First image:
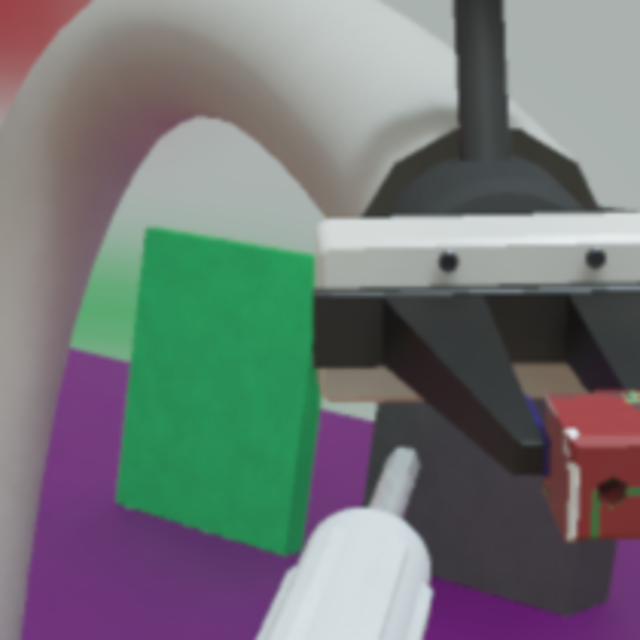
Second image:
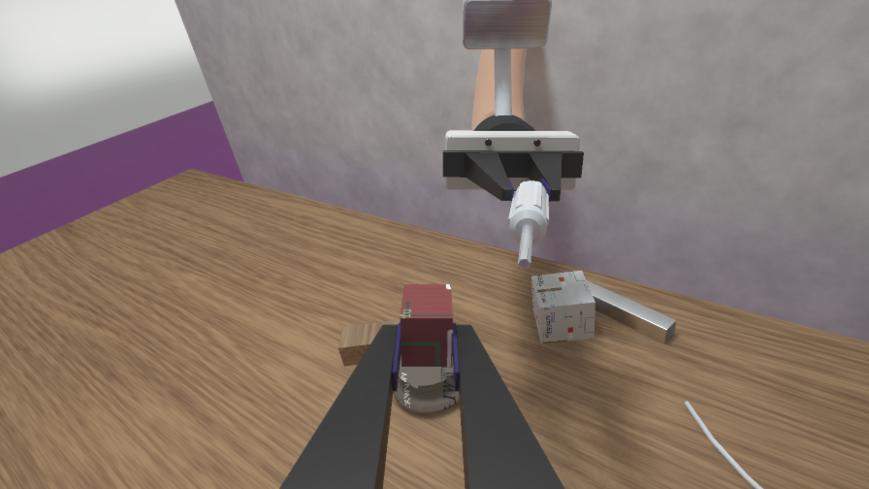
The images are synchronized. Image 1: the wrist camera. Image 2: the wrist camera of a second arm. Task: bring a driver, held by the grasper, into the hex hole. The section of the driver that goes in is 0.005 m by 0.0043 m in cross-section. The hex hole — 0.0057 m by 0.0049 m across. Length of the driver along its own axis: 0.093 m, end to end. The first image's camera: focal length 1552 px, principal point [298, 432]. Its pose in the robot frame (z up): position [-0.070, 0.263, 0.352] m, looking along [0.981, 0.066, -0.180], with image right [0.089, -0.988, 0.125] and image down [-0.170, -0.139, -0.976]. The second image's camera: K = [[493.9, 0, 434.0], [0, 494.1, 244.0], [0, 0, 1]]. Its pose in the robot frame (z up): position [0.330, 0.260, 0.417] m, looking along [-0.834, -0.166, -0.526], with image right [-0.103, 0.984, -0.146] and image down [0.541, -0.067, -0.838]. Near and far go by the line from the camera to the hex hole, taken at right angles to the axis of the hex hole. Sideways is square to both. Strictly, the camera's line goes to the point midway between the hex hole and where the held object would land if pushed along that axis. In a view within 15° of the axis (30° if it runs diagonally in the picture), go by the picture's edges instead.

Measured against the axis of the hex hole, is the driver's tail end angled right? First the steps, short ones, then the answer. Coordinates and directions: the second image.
Tip at [524, 263]
50 mm back along its center line: [528, 220]
If it were straight, that would be at [506, 218]
The difference has a component of 21.3 px right
At about 2.12 px/mm, that's 21.3 / 2.12 = 10.0 mm
Its tail end leans asin(10.0 / 50) = 12° that way, so its tip points left
So: Yes
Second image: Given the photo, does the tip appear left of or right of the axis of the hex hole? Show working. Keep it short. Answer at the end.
Tip at [524, 263], hex hole at [430, 305]
Gap along the axis ≈ 12.5 mm
Pushed straight in, it lands at [529, 278]
Its miss has a component of 102.8 px right
Scale that way ≈ 2.74 px/mm
Offset = 102.8 / 2.74 = 37.5 mm
So: Right
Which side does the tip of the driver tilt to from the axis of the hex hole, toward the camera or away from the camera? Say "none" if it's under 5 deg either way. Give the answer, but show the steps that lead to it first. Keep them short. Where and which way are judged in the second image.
Tip at [524, 263]
50 mm back along its center line: [528, 220]
If it were straight, that would be at [506, 218]
The difference has a component of 4.2 px away from the camera
At about 1.95 px/mm, that's 4.2 / 1.95 = 2.2 mm
Its tail end leans asin(2.2 / 50) = 3° that way, so its tip points toward the camera
So: none
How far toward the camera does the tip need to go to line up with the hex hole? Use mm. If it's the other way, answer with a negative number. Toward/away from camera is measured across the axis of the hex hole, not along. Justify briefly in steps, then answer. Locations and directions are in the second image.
The second image: tip at [524, 263], hex hole at [430, 305]
The first image: tip at [404, 460], hex hole at [612, 492]
Let g be the gap along the axis, d the offset away from the second image's camera, and s the offset to the right in the second image
s ≈ 37.5 mm
In the second image it looks 16.5 mm out along the axis: 0.5 g - 0.85 d + 0.18 s = 16.5
In the first image it looks -19.6 mm out along the axis: 0.42 g + 0.69 d - 0.58 s = -19.6
Solving: g = 12.2 mm, d = -4.3 mm
So: -4.3
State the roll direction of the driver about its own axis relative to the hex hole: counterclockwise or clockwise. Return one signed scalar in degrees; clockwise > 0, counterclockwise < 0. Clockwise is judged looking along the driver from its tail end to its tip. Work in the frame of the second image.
-18
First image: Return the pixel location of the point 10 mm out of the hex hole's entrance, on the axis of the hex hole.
[625, 515]
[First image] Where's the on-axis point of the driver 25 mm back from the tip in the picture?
[382, 522]
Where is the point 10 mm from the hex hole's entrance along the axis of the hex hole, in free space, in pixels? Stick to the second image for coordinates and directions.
[430, 292]
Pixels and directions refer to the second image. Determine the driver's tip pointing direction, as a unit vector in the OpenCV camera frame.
[-0.21, 0.38, -0.90]
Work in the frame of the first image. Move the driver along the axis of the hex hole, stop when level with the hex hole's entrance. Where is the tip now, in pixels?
[398, 433]
